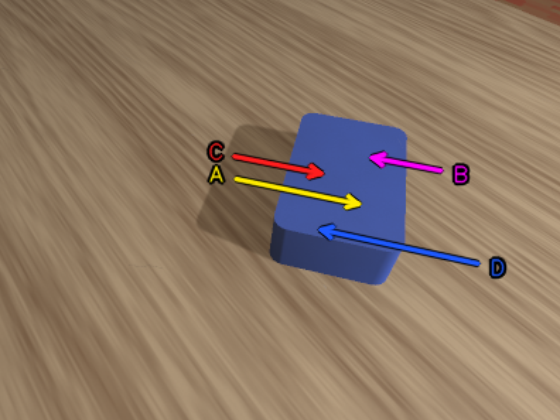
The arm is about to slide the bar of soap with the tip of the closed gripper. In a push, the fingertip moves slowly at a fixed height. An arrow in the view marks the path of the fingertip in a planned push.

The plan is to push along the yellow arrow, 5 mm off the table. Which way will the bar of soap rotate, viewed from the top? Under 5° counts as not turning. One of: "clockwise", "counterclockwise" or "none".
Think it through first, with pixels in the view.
The push goes from (236, 179) to (358, 204).
In the view, it goes mostly right.
The center of mass is at (341, 190). Projected to the push's height, it's at (338, 199).
The push's line passes through the center of mass.
Pushing right, through the center of mass, slides it with almost no turn.
Answer: none
